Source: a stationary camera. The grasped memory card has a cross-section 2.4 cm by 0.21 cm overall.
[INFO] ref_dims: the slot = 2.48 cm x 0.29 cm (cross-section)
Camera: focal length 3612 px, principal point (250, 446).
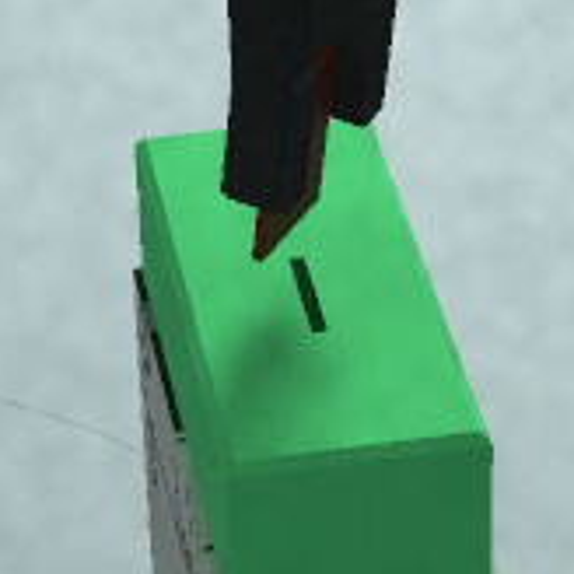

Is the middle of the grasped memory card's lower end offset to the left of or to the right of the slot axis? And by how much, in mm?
Left, 3.6 mm
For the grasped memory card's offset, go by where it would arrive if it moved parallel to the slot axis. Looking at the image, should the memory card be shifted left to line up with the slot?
No
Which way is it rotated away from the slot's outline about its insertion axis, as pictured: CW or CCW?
CW
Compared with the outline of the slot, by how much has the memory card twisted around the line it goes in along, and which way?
Clockwise, 35.3°.
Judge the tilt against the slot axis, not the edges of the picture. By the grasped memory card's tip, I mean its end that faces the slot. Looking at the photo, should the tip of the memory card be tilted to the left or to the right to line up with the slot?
To the right.
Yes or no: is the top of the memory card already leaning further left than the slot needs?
no
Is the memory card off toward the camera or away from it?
away
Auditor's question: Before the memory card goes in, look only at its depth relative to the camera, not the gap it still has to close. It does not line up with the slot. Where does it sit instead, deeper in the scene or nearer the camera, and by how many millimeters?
Deeper in the scene, 3.2 mm
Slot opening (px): (308, 294)
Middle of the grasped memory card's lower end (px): (285, 229)
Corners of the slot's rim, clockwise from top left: (288, 258), (303, 256), (328, 330), (312, 332)
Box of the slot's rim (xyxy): [288, 256, 328, 332]
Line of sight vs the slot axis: 56.3°
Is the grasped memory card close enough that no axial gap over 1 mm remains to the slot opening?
No
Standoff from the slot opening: 12.0 mm
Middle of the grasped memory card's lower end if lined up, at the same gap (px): (306, 238)
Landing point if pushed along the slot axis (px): (287, 285)
